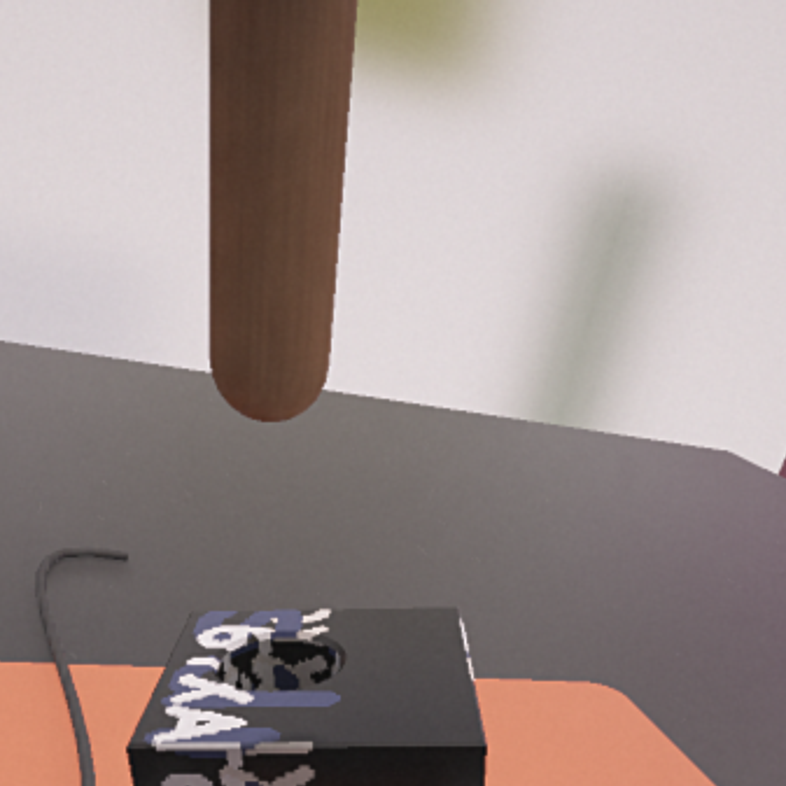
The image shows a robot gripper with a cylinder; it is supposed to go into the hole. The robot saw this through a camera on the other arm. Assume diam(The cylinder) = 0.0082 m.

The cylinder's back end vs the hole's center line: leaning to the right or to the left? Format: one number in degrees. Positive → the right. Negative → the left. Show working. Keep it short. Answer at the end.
Tip at (267, 419)
20 mm back along its center line: (281, 65)
If it were straight, that would be at (241, 68)
The difference has a component of 39.3 px to the right
At about 17.26 px/mm, that's 39.3 / 17.26 = 2.3 mm
Its back end leans asin(2.3 / 20) = 7° that way, so its tip points to the left
=> 7
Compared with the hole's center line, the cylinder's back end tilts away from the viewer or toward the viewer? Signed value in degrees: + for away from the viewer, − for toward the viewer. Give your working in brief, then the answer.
If it were straight, the cylinder would be seen about 79° from end-on
It's seen about 73° from end-on
Its back end leans 79 - 73 = 6° toward the viewer, so its tip points away from the viewer
=> -6
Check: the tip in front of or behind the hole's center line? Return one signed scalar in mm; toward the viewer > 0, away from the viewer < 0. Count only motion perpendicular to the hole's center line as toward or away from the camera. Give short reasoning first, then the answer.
Tip at (267, 419), hole at (278, 659)
Gap along the axis ≈ 21.3 mm
Pushed straight in, it lands at (287, 684)
Its miss has a component of 25.6 px toward the viewer
Scale that way ≈ 5.39 px/mm
Offset = 25.6 / 5.39 = 4.7 mm
=> 4.7
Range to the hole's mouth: 7.4 cm
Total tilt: 9°
